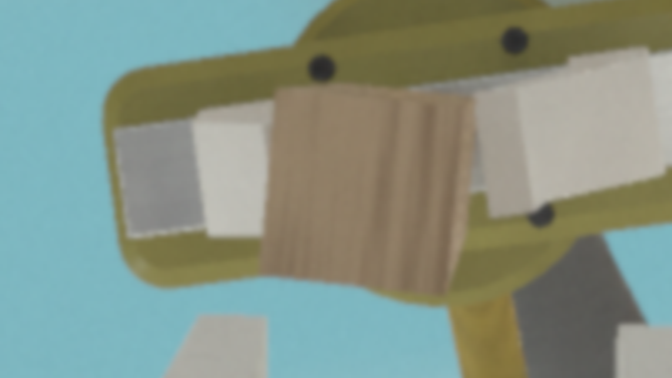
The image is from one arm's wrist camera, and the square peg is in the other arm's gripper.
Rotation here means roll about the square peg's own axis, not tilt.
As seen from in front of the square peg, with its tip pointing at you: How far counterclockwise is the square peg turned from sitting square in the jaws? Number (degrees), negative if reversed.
-14
